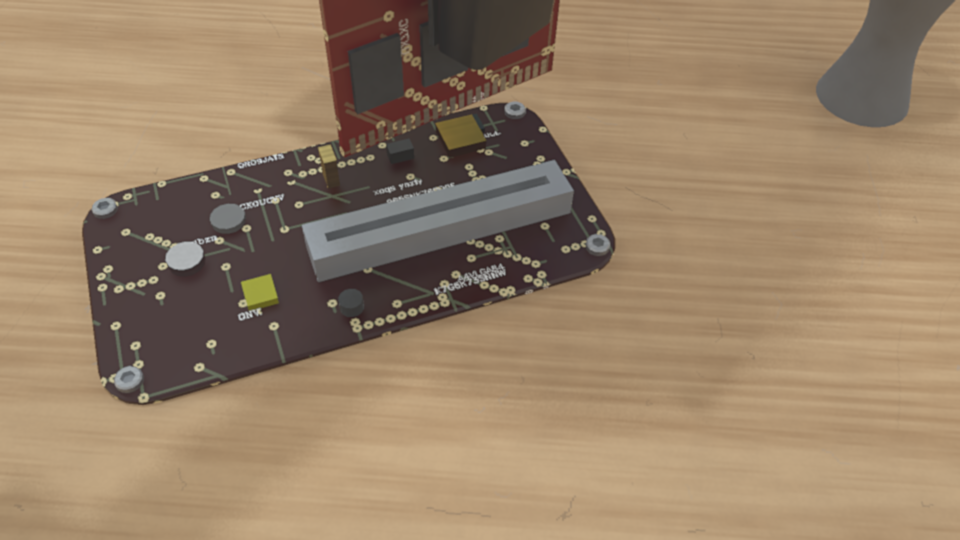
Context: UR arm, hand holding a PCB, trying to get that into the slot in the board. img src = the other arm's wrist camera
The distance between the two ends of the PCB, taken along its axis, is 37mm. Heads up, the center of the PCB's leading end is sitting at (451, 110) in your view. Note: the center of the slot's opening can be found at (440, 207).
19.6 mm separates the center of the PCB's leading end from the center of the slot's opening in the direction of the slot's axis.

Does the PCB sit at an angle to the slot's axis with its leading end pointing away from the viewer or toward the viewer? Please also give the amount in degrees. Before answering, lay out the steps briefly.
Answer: If it were straight, the PCB would be seen about 50° from end-on
It's seen about 49° from end-on
Its back end leans 50 - 49 = 1° toward the viewer, so its leading end points away from the viewer
Answer: away, 1°

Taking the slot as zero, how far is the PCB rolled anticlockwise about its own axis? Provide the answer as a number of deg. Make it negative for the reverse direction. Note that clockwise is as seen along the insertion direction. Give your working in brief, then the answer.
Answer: Across its leading end, its midline runs from (344, 154) to (547, 70)
Matched to the slot, that would run from (334, 137) to (560, 84)
So it's rolled about 13° anticlockwise
Answer: 13

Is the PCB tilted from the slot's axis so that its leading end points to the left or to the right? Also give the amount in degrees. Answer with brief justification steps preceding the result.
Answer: Leading end at (451, 110)
10 mm back along its center line: (451, 69)
If it were straight, that would be at (451, 69)
The difference has a component of 0.1 px to the right
At about 5.3 px/mm, that's 0.1 / 5.3 = 0.0 mm
Its back end leans asin(0.0 / 10) = 0° that way
Answer: 0°

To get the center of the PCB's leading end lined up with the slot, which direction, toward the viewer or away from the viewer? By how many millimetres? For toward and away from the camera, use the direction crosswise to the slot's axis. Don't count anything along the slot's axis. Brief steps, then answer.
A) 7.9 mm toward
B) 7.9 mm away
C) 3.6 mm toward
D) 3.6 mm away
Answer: Leading end at (451, 110), slot at (440, 207)
Gap along the axis ≈ 19.6 mm
Pushed straight in, it lands at (452, 180)
Its miss has a component of 26.7 px away from the viewer
Scale that way ≈ 3.39 px/mm
Offset = 26.7 / 3.39 = 7.9 mm
Answer: A

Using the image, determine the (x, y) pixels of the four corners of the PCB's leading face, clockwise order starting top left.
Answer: (342, 152), (545, 67), (550, 72), (346, 157)

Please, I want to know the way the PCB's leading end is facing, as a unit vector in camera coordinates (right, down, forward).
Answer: [-0.02, 0.63, 0.78]

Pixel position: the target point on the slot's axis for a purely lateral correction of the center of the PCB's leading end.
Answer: (439, 137)
